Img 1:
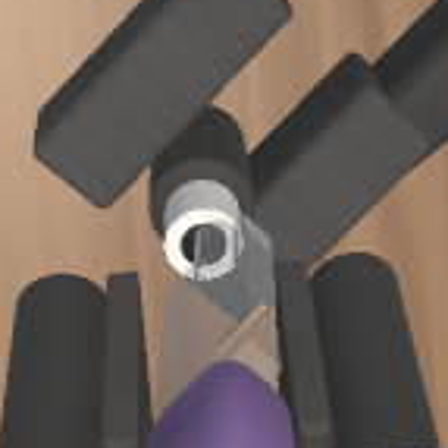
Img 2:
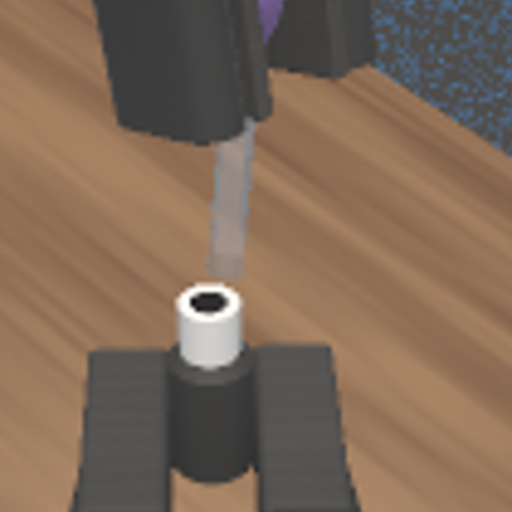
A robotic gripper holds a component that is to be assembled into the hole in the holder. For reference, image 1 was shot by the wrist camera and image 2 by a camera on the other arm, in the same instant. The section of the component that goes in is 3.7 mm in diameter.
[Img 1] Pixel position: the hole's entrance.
(204, 244)
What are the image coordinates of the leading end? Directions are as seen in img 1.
(217, 239)
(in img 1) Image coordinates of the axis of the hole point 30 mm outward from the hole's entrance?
(215, 440)
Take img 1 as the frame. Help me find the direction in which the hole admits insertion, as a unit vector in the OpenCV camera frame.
[-0.09, -0.35, 0.93]
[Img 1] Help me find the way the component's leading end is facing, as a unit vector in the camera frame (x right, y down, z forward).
[-0.06, -0.28, 0.96]
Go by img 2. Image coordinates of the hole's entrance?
(209, 302)
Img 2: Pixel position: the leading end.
(225, 271)
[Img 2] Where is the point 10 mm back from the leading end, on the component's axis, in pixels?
(231, 191)
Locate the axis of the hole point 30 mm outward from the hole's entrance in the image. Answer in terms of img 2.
(202, 54)
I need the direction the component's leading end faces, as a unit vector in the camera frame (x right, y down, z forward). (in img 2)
[-0.06, 0.80, 0.60]
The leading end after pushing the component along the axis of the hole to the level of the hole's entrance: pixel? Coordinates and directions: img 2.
(225, 320)
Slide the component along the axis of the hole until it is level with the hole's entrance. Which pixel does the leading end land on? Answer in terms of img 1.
(214, 206)
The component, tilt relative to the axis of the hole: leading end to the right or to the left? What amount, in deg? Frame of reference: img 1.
2 degrees right
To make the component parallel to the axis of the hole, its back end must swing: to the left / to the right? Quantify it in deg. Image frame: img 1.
2 degrees right
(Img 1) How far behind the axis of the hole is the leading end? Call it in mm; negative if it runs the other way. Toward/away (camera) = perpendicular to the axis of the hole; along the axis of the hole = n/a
-4
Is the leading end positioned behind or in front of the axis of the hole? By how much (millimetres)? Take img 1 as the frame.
4 mm in front
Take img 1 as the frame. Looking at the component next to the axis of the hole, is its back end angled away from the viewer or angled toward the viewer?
toward
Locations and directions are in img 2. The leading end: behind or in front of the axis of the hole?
in front
